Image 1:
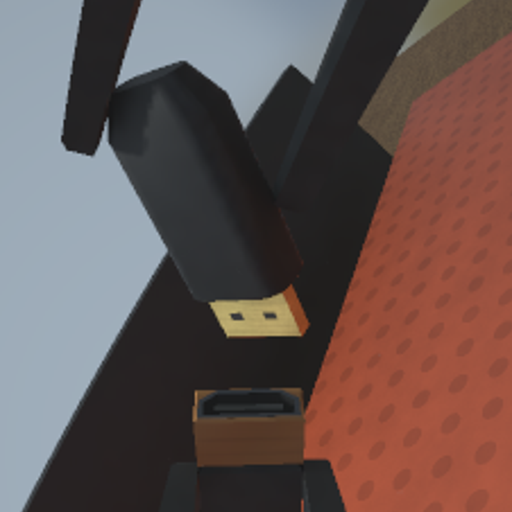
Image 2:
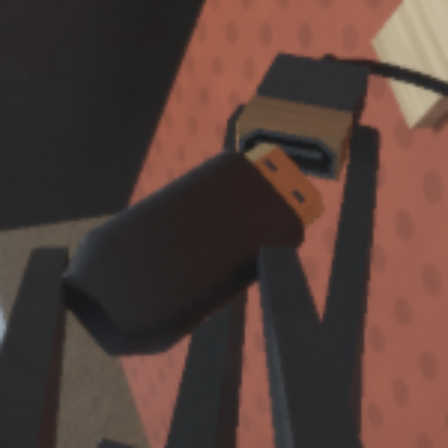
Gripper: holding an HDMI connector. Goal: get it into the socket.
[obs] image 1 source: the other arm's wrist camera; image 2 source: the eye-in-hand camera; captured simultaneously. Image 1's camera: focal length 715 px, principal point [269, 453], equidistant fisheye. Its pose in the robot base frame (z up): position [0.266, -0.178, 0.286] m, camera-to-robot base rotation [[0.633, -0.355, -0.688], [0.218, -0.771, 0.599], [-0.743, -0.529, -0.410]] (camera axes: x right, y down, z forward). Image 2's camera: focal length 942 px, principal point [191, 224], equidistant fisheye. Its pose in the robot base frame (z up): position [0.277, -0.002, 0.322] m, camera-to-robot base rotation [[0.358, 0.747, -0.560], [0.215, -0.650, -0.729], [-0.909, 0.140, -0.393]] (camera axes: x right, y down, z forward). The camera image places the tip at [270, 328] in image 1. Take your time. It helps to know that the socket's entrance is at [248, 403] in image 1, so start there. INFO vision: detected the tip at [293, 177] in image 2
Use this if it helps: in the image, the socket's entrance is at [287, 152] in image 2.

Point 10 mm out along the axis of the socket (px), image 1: [247, 353]
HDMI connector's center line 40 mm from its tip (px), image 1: [155, 96]
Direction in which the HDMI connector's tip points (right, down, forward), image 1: [0.37, 0.67, 0.64]
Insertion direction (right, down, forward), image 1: [0.00, 0.72, 0.69]
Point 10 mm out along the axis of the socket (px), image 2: [272, 183]
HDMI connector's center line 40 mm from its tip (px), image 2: [108, 305]
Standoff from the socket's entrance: 12.3 mm
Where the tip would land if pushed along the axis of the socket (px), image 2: [310, 139]
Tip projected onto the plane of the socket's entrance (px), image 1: [270, 390]
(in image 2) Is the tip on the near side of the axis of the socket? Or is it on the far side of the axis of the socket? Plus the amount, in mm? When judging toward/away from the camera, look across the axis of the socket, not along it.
Near side, 4.2 mm
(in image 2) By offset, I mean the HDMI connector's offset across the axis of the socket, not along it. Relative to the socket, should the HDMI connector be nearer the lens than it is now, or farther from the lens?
Farther
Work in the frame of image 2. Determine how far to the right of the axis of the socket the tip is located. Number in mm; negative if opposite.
2.6
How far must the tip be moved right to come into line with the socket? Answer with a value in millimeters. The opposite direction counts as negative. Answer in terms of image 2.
-2.6
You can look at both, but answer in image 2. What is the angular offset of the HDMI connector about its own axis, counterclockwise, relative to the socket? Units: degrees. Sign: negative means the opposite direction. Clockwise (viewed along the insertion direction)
-31
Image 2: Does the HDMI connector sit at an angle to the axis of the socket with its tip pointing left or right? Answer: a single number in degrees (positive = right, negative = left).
21
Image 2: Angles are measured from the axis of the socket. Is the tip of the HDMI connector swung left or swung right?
It's swung right.
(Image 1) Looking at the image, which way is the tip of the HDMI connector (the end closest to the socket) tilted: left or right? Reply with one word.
right
